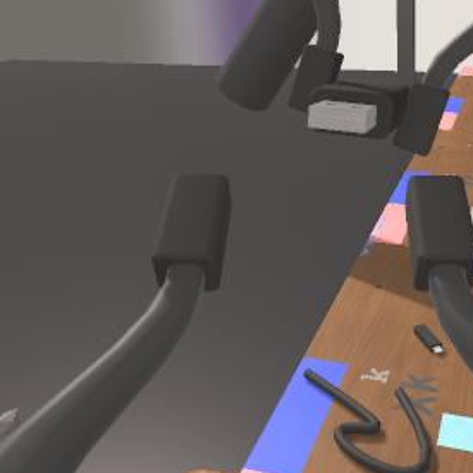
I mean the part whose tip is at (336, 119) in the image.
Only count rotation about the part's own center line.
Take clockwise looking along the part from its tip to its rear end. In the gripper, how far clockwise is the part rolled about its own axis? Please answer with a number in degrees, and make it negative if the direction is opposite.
-14
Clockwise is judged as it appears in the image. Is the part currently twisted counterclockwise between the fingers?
Yes
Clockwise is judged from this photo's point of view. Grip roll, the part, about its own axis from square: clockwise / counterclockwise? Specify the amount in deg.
Counterclockwise, 14°
